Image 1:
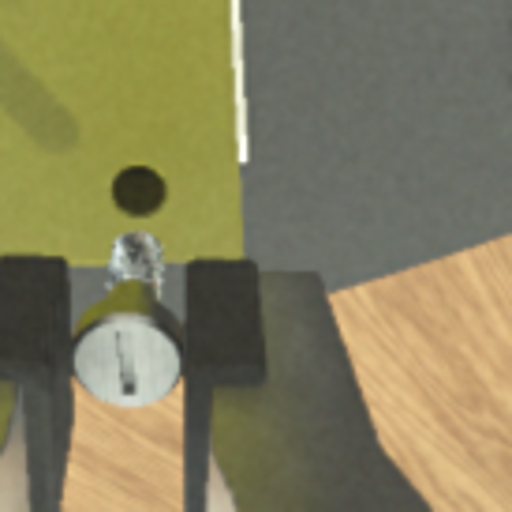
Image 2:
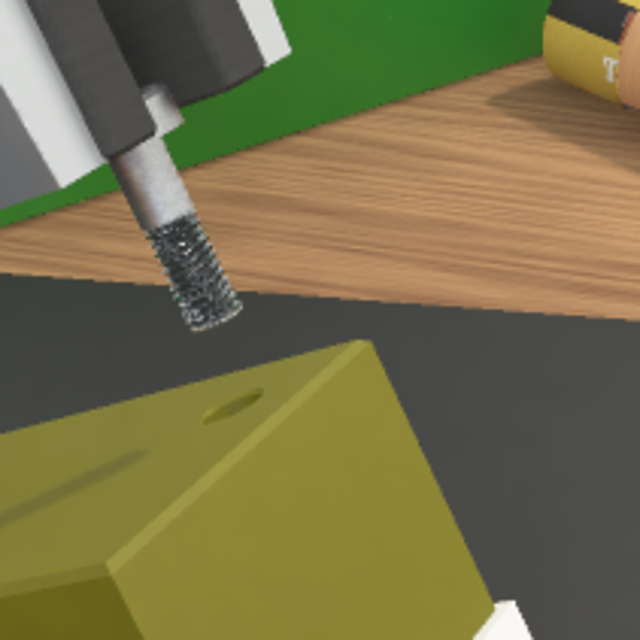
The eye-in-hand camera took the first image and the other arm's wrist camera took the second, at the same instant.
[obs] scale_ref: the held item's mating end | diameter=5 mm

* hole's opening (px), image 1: (138,191)
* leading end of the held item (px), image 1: (137,251)
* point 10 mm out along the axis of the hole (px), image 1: (133,236)
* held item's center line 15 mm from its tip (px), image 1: (130,331)
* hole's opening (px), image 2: (231,406)
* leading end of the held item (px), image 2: (217,319)
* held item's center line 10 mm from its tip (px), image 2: (166,215)
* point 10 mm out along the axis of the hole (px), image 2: (181,304)
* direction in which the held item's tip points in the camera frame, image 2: [0.40, 0.89, 0.21]
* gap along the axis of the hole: 8 mm
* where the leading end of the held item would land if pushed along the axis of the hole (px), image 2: (255,399)
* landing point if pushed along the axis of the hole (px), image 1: (140,216)
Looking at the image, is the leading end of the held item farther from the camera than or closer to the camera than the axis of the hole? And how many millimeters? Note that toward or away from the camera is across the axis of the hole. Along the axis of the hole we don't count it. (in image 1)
3 mm farther
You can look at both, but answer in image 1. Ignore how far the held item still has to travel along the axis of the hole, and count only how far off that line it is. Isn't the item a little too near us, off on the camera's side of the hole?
No
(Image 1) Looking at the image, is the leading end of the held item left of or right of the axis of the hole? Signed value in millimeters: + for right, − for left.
0
